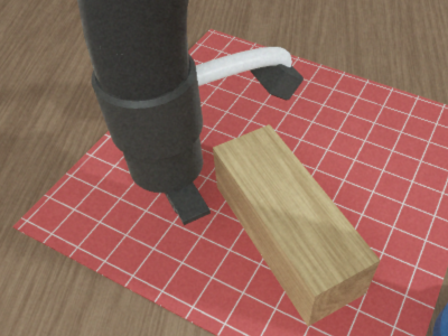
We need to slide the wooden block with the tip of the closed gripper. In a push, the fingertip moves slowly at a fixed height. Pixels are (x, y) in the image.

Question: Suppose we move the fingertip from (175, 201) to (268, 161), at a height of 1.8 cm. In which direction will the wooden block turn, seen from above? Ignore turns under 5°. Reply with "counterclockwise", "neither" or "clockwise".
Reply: clockwise
